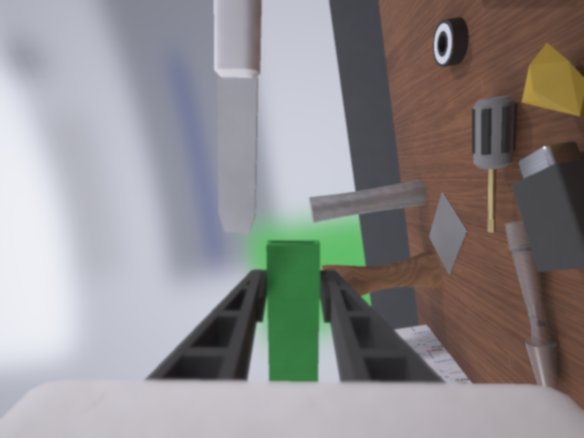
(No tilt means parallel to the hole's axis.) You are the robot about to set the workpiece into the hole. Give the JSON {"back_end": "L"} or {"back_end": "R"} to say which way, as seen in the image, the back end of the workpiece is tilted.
{"back_end": "R"}
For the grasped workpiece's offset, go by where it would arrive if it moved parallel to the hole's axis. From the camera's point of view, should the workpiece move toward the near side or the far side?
Toward the near side.
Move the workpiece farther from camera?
No
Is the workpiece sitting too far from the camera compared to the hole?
Yes
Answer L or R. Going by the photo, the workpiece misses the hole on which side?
L
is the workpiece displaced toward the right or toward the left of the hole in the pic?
toward the left
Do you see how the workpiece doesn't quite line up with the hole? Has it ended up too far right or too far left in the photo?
It's ended up too far left.
